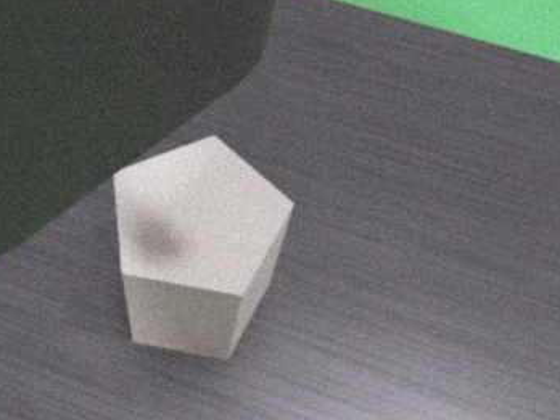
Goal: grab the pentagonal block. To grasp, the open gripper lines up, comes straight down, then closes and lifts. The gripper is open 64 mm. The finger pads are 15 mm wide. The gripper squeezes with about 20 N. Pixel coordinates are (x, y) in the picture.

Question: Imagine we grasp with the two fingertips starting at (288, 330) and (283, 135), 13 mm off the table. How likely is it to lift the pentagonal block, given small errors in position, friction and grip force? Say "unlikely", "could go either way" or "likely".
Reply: unlikely
